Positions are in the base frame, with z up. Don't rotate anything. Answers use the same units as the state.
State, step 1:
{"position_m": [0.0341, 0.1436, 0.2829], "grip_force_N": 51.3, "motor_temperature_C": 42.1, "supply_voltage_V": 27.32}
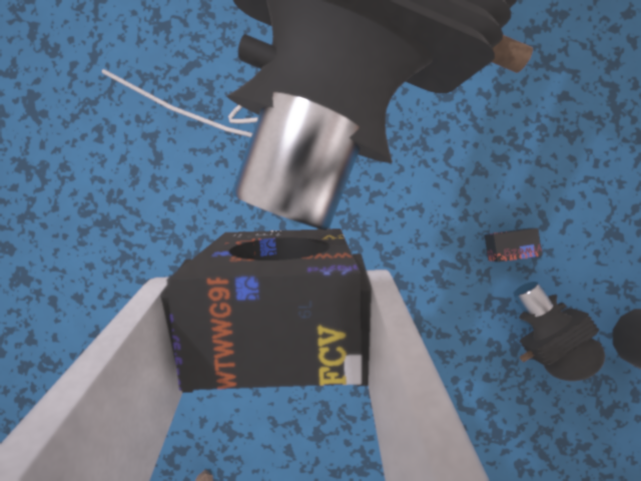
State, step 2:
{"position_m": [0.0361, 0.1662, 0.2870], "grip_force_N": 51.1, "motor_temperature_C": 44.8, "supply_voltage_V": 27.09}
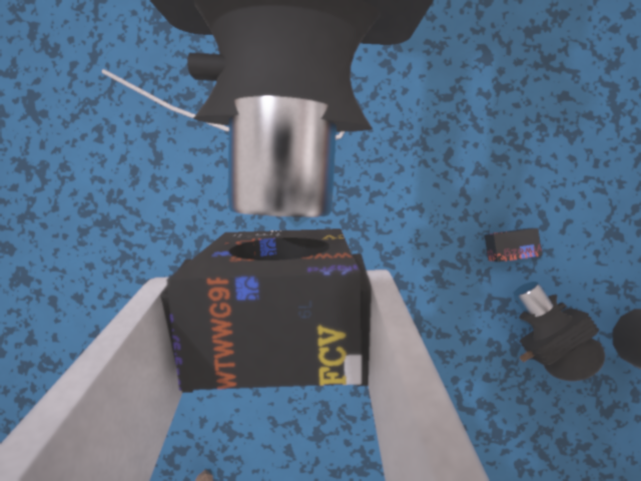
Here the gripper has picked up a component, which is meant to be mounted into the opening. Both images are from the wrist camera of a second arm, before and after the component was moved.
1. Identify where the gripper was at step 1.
[0.0341, 0.1436, 0.2829]
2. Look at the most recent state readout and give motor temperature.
44.8 C
